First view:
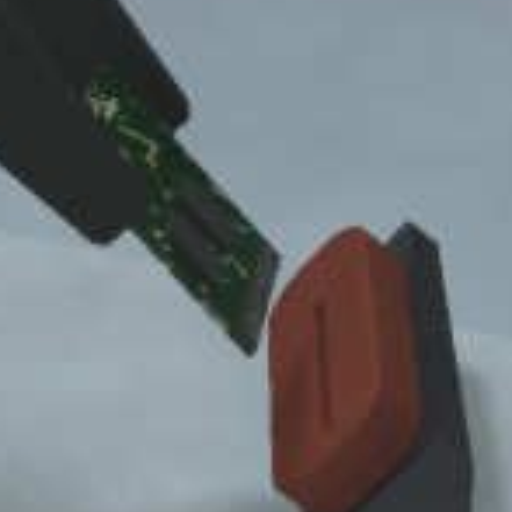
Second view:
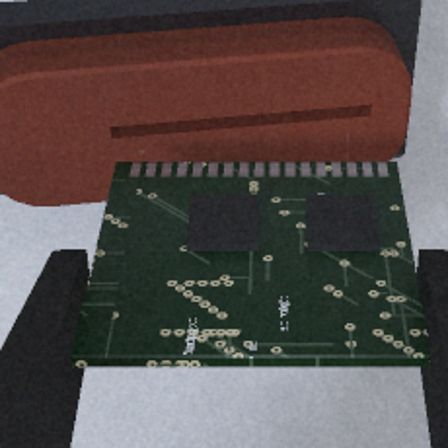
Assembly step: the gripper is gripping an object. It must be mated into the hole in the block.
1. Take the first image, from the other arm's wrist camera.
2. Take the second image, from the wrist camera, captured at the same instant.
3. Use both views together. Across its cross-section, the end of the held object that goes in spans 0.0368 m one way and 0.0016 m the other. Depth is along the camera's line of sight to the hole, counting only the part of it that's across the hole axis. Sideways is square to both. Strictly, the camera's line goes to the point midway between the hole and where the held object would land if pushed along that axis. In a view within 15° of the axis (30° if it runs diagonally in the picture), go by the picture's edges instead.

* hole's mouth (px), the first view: (323,365)
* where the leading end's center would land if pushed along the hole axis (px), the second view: (242,109)
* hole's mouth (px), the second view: (242,121)
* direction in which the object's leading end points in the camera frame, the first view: [0.68, 0.68, 0.27]
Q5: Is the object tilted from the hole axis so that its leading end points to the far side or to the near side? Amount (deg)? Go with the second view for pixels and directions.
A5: far side, 9.0°
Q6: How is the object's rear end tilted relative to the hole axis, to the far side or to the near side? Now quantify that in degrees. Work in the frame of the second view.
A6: near side, 9.0°
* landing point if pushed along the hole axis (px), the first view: (332,356)
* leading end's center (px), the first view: (266,305)
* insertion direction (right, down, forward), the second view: [-0.16, -0.68, 0.71]
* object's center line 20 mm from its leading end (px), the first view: (175,205)
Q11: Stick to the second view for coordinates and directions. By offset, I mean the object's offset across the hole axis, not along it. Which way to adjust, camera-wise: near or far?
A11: Far.
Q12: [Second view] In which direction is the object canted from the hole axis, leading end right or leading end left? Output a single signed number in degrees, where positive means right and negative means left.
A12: 7.8
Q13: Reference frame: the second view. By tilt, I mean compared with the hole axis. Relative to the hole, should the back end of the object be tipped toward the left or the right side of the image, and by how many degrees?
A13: Toward the right side, 7.8 degrees
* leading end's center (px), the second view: (256,166)
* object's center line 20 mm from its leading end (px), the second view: (254,252)
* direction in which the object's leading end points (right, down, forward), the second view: [0.00, -0.59, 0.81]
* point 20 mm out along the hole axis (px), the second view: (264,211)
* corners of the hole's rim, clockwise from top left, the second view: (110,127), (371,104), (370,116), (111,138)
